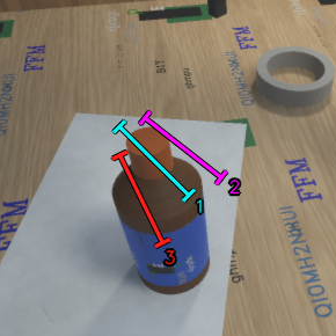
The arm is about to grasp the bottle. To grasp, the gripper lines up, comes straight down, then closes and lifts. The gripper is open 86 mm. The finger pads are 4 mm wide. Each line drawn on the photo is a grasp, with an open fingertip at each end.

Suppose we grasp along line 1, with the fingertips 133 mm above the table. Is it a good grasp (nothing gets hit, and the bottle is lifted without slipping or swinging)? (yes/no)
yes
